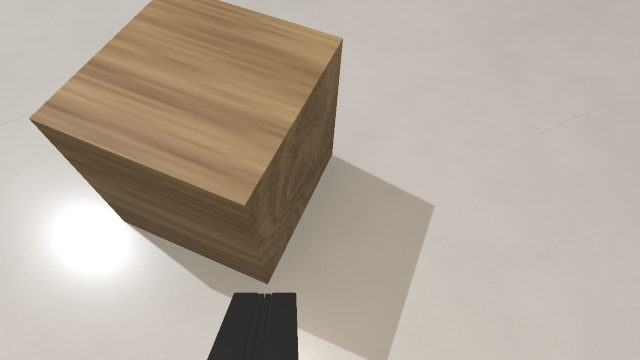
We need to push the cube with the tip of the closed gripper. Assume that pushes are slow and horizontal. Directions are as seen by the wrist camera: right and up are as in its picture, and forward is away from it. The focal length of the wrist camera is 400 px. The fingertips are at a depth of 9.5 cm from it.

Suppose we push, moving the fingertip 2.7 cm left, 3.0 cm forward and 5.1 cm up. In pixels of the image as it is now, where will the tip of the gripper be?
(193, 128)

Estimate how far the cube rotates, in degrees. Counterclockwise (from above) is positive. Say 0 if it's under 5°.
0
